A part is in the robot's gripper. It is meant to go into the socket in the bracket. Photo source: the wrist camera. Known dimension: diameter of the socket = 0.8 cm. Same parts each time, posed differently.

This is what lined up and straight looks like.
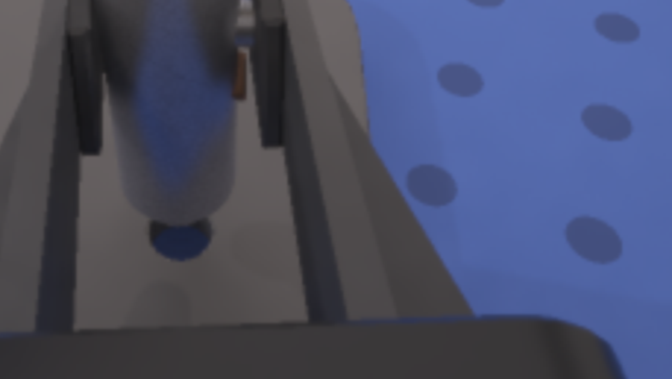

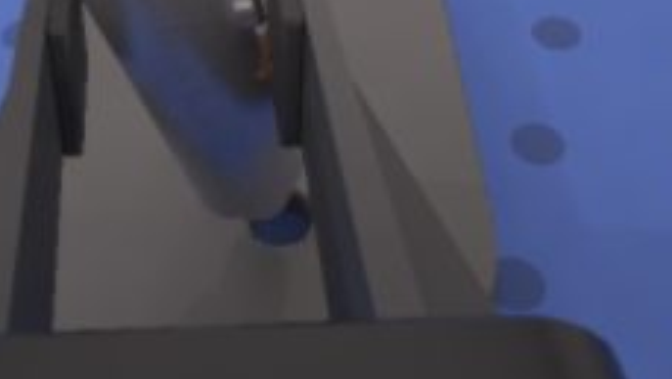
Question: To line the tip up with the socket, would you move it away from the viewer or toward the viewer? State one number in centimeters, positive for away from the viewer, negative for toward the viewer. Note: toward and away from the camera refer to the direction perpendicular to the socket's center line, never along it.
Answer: -0.08

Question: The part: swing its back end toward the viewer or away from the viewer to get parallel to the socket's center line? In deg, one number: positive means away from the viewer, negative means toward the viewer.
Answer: -1
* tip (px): (262, 195)

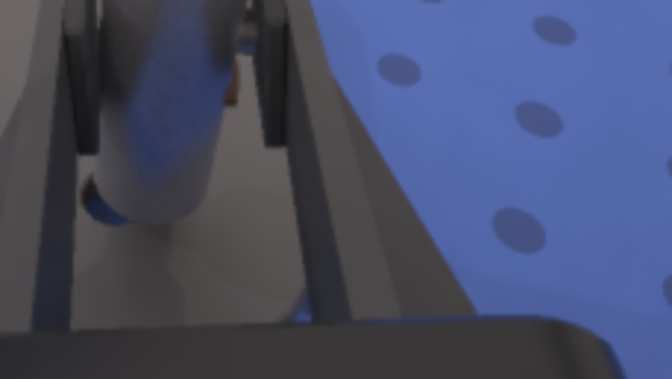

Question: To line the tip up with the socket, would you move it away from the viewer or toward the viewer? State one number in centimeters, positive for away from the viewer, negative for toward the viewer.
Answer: 0.18

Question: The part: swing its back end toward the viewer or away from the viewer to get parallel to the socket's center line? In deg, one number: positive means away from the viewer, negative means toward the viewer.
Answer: 0
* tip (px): (147, 203)

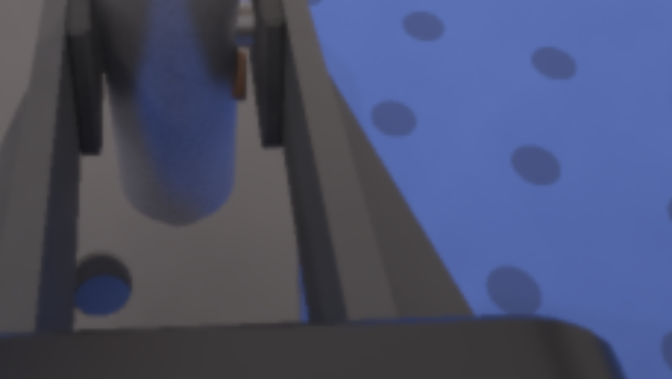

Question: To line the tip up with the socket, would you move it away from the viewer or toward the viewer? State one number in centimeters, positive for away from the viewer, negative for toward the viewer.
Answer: -0.27

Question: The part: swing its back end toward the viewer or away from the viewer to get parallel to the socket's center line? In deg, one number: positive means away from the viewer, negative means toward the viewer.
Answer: -2
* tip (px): (178, 202)

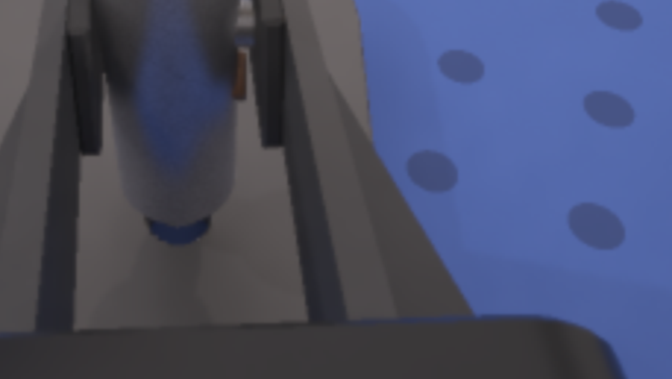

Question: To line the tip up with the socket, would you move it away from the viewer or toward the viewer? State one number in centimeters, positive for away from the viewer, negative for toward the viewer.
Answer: 0.00

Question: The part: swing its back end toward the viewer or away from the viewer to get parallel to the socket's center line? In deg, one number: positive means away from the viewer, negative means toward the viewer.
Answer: 0
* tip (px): (178, 202)

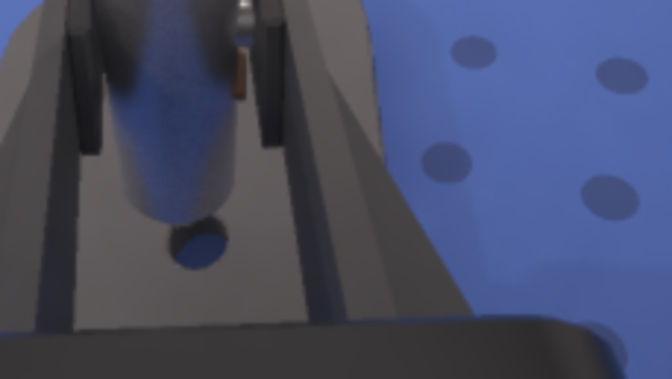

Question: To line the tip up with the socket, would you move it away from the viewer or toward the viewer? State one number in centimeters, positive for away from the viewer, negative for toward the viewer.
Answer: 0.23

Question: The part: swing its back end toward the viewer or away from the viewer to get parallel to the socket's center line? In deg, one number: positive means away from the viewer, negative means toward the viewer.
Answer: 3
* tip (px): (178, 202)

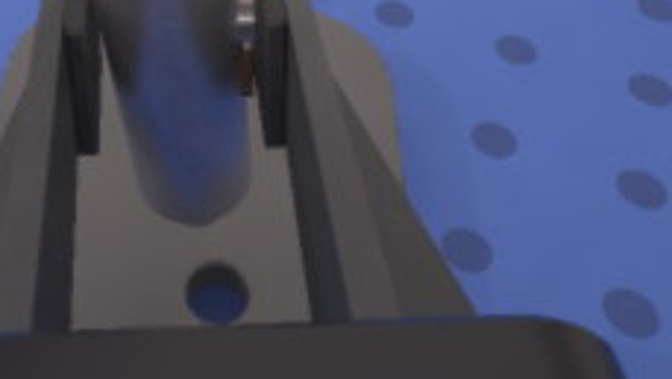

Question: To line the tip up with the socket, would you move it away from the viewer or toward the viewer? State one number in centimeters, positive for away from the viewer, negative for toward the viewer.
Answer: -0.32

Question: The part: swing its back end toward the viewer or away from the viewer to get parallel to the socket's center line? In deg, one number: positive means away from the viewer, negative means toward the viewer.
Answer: 0
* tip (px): (198, 203)

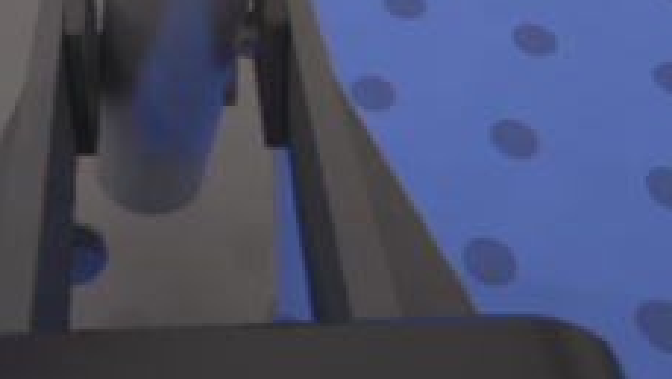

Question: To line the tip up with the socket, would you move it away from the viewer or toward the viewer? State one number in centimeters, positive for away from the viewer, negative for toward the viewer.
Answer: -0.24

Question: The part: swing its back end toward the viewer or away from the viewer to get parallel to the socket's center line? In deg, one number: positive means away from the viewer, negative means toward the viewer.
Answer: 3
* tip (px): (143, 190)
